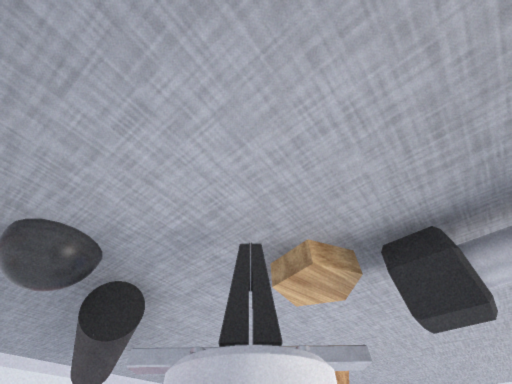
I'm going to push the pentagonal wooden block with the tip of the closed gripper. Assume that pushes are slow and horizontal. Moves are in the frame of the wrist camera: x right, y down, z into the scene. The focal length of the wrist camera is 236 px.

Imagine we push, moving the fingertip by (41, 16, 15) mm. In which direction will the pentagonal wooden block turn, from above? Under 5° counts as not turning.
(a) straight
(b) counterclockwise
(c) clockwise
c

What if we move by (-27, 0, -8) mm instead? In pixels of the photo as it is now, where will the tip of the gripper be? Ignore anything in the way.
(197, 251)
